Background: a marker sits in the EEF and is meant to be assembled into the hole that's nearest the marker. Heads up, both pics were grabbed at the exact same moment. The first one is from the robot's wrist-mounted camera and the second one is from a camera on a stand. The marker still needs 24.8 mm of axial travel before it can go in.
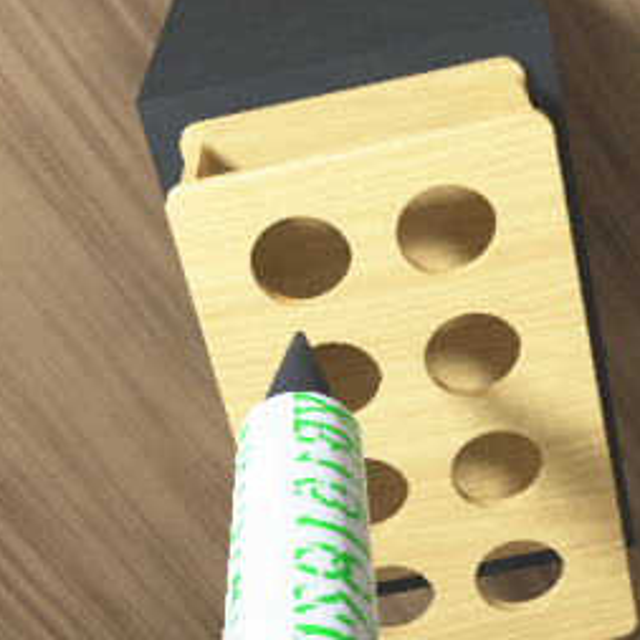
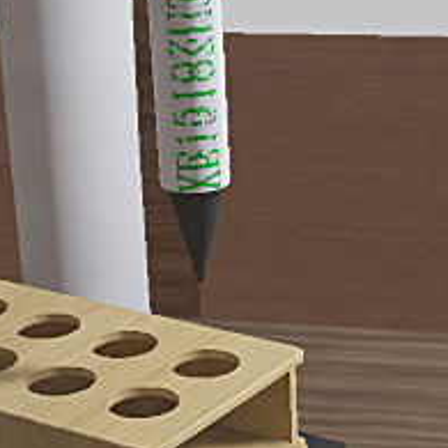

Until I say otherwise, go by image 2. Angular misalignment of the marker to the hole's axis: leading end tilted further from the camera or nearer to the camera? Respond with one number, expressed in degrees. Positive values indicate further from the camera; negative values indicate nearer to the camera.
0
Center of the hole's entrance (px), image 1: (301, 261)
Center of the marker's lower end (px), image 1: (299, 335)
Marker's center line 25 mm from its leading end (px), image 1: (300, 429)
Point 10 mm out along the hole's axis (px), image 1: (301, 289)
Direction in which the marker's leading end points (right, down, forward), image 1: [-0.03, -0.32, 0.95]
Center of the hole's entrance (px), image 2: (204, 363)
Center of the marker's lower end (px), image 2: (200, 280)
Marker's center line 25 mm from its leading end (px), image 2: (195, 194)
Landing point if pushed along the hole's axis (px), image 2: (205, 363)
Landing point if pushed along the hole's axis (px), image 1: (299, 262)
